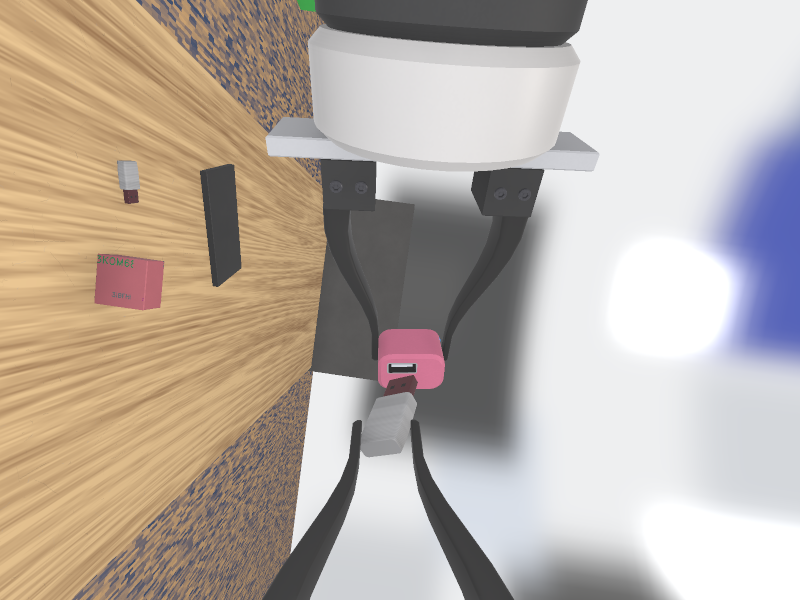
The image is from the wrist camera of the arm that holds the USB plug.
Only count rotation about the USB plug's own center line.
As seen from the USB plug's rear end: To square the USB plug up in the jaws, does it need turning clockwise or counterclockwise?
clockwise
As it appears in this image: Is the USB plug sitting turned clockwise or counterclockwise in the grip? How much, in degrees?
28.3° counterclockwise
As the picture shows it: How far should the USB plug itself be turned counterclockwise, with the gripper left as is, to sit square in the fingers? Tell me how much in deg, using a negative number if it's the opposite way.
-28.3
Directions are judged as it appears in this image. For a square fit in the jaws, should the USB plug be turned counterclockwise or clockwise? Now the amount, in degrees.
28.3° clockwise
